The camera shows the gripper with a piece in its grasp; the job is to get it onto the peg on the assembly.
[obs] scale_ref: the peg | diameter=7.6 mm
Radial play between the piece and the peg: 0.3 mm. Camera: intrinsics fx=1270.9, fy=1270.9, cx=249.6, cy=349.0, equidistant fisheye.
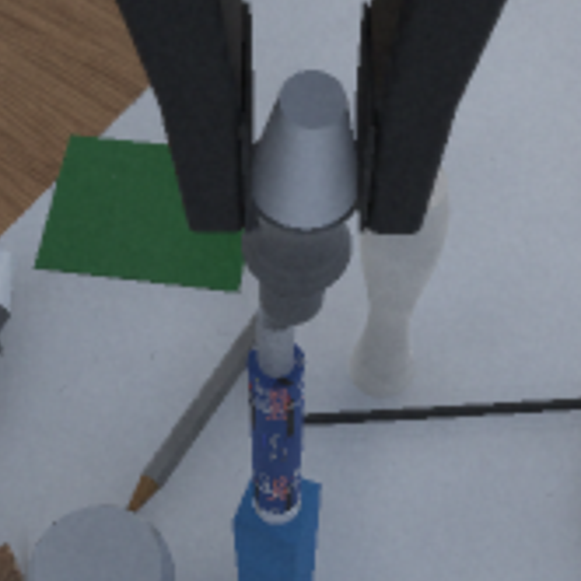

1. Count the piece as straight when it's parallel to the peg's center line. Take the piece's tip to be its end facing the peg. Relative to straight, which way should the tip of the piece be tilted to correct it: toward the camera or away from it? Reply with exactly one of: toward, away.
toward
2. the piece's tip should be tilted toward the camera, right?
yes
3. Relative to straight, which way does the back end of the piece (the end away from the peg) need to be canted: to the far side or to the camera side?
Far side
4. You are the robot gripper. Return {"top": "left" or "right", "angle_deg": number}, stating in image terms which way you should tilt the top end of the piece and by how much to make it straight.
{"top": "left", "angle_deg": 2}
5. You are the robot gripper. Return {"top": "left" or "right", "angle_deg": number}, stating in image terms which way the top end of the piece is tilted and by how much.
{"top": "right", "angle_deg": 2}
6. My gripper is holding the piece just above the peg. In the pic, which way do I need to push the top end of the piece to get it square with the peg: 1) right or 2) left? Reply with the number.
2
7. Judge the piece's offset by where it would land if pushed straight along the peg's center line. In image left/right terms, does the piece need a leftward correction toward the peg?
Yes
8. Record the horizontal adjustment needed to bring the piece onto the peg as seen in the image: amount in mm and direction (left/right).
3 mm left
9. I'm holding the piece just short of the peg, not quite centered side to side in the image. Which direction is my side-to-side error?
Rightward.
